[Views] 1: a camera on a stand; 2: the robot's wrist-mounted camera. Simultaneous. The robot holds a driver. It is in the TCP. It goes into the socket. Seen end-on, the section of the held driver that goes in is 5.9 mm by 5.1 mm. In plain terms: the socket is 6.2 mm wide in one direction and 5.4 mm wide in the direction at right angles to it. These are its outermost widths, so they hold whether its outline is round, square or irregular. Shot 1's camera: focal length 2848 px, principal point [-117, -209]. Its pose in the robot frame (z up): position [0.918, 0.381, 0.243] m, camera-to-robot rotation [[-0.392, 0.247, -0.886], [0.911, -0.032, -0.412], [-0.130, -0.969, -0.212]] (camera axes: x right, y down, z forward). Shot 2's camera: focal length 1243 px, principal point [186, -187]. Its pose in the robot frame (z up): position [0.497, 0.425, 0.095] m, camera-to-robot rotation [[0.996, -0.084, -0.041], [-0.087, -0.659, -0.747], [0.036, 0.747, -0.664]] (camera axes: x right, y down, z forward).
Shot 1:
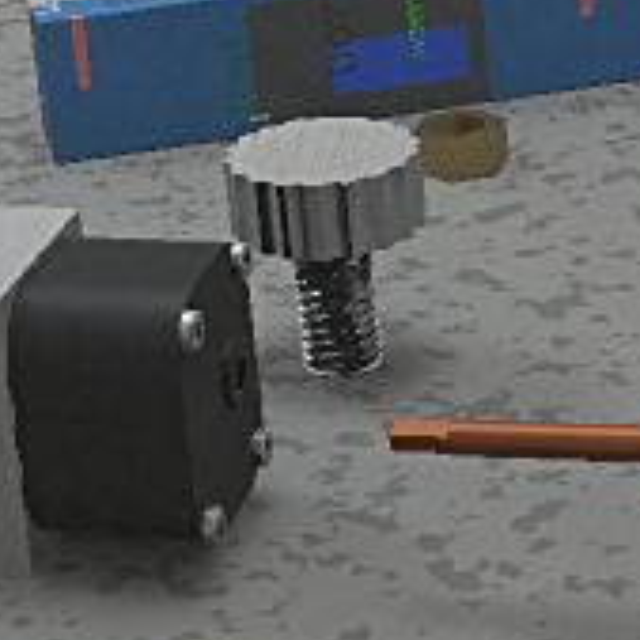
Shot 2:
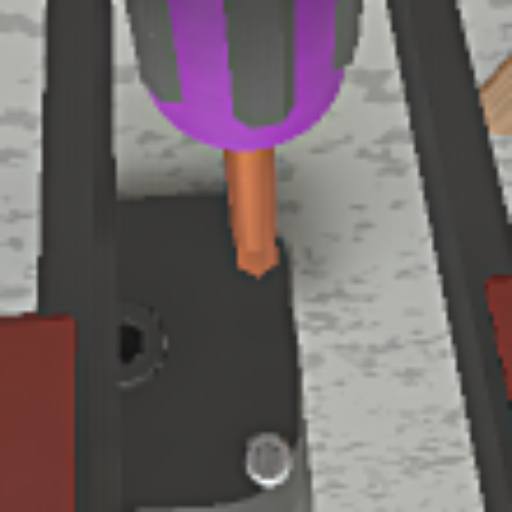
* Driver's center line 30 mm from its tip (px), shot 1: [574, 441]
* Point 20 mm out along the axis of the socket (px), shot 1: [352, 380]
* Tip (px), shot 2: [256, 255]
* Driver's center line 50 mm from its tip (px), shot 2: [245, 83]
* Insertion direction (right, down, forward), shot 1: [-0.91, 0.03, 0.41]
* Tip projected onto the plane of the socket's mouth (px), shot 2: [265, 338]
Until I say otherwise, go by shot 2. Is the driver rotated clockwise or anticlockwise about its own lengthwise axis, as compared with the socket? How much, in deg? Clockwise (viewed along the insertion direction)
Unclear from this view: probably between 24° clockwise and 5° anticlockwise. A closer look or another angle would help.
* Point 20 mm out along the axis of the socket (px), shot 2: [107, 293]
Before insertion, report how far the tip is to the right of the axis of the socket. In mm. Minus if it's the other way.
+21
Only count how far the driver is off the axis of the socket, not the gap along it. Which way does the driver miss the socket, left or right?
right
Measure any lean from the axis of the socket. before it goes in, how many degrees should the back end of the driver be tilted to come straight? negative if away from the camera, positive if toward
-2°
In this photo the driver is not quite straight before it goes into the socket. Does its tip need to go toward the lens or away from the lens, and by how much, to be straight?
Toward the lens, 2°
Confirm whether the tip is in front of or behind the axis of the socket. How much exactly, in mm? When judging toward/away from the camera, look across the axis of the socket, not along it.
In front, 5 mm
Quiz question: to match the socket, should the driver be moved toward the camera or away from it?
Away from it
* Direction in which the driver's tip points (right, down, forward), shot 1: [-0.90, 0.07, 0.44]
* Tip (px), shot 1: [392, 435]
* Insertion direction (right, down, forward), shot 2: [0.09, 0.66, 0.75]
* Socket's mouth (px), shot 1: [241, 374]
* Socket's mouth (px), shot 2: [124, 341]
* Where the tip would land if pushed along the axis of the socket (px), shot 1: [205, 424]
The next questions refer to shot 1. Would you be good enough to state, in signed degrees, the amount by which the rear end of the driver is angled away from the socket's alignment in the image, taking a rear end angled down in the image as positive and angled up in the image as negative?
-2°
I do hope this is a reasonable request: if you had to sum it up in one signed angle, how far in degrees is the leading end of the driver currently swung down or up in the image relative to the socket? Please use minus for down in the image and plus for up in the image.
-2°
